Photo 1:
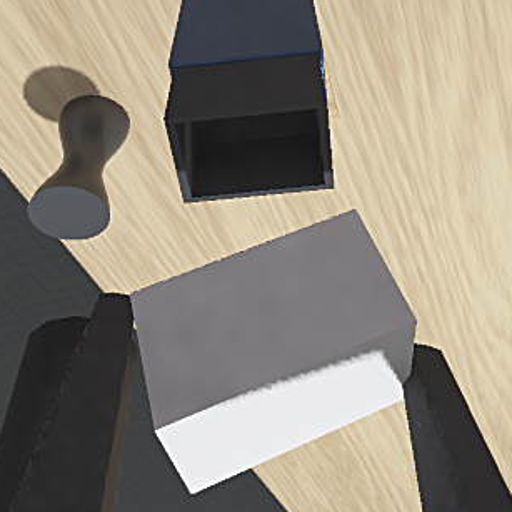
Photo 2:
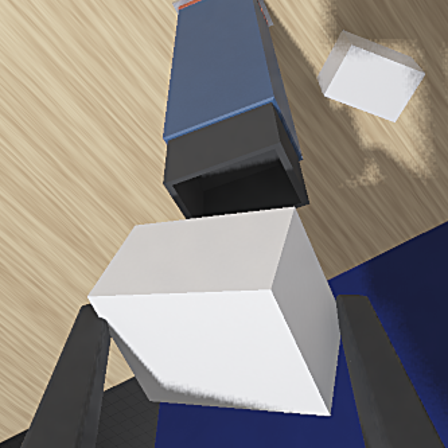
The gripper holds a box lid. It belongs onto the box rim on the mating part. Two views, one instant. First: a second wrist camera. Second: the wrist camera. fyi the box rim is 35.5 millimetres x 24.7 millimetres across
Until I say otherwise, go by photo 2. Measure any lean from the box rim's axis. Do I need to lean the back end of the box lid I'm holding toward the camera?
No.
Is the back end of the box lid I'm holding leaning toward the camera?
Yes.
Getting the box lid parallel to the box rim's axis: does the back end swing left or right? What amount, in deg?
20° right
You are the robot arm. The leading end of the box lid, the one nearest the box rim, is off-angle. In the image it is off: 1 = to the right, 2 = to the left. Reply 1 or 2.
1
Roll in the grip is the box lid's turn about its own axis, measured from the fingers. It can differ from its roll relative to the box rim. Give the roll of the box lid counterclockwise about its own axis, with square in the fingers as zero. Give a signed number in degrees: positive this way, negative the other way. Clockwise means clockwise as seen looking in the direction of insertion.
22
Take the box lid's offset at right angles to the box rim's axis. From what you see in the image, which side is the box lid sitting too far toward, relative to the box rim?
The left
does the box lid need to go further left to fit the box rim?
no
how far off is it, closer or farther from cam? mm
closer, 6 mm
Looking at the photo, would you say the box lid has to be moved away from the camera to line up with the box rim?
Yes
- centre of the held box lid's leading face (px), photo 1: x=255, y=291
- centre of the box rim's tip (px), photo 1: x=252, y=155
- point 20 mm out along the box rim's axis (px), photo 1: x=252, y=223
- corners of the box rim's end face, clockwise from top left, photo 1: x=163, y=119, x=327, y=101, x=334, y=188, x=183, y=203
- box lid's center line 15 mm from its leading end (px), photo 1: x=284, y=373
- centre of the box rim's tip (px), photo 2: x=237, y=194
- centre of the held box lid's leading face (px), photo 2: x=234, y=268
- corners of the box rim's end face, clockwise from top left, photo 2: x=162, y=183, x=280, y=142, x=309, y=203, x=199, y=240
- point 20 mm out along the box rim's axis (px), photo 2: x=241, y=251
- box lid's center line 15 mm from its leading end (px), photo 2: x=212, y=325
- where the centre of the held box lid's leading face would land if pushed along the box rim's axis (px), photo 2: x=229, y=177
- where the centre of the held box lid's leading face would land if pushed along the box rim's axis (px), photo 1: x=254, y=177
